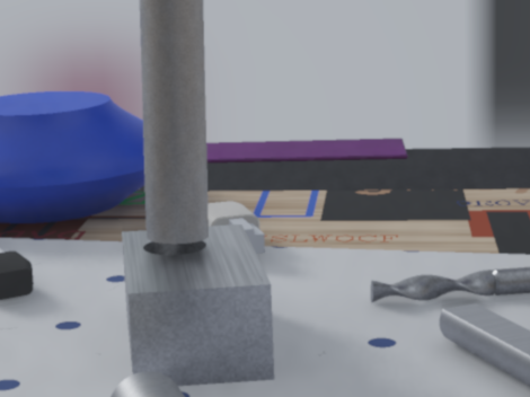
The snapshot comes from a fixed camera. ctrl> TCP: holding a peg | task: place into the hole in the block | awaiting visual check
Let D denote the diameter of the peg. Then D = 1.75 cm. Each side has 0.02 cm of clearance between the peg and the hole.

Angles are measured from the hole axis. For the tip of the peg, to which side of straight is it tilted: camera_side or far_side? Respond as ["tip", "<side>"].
["tip", "camera_side"]
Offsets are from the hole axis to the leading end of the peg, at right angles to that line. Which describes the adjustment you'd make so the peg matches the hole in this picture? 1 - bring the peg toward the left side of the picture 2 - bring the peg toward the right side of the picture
1
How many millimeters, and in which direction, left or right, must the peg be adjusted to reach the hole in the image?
0.9 mm, left
